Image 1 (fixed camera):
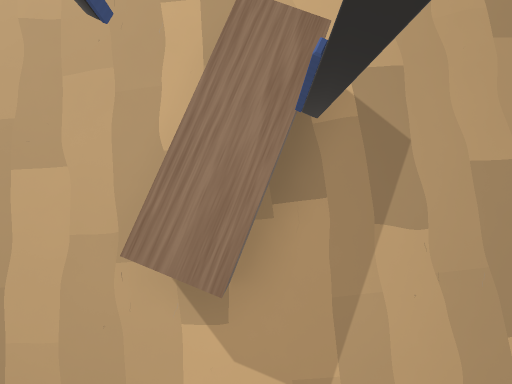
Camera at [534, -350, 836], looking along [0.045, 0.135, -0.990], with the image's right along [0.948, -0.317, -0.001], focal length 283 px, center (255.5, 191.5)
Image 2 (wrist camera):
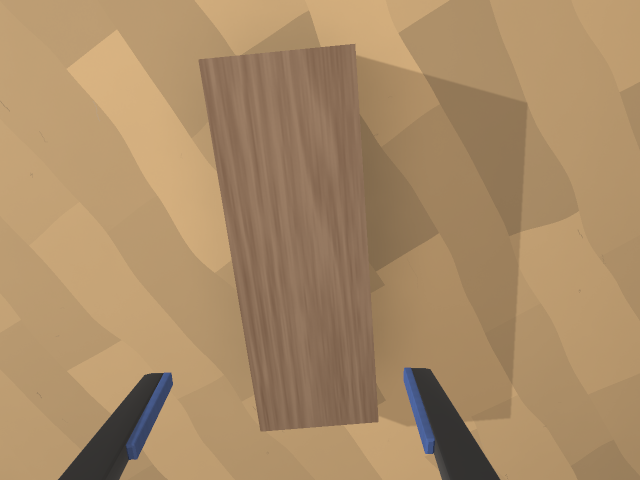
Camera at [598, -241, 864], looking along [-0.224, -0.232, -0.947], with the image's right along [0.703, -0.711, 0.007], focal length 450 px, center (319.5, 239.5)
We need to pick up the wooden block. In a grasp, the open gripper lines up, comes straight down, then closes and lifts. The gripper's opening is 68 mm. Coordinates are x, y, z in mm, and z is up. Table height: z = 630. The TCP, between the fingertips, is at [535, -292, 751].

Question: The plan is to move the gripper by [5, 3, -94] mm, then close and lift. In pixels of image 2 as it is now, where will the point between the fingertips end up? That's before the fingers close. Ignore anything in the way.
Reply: [302, 248]

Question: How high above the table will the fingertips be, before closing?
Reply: 26 mm

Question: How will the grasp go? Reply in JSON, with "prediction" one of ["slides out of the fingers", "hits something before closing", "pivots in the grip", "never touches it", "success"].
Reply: {"prediction": "success"}
